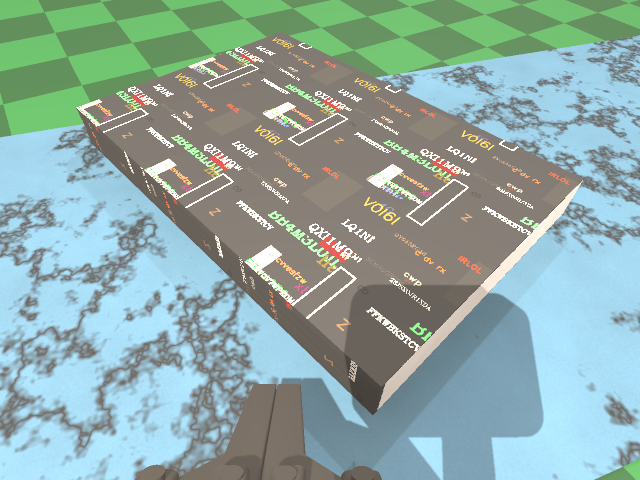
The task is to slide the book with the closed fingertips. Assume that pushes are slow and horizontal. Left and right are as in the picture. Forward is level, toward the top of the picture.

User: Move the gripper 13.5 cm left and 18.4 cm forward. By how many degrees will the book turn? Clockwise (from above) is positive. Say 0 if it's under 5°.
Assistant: 0
